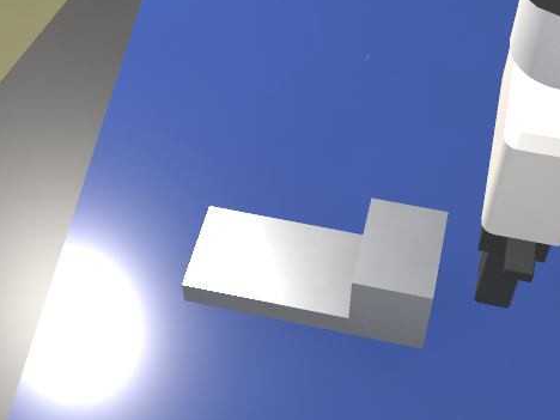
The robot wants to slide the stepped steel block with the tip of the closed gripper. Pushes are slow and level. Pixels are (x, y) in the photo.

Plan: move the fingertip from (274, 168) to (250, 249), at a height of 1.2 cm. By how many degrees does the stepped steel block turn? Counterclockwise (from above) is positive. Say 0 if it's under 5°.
24

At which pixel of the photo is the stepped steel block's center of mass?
(345, 271)

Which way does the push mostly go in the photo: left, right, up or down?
down
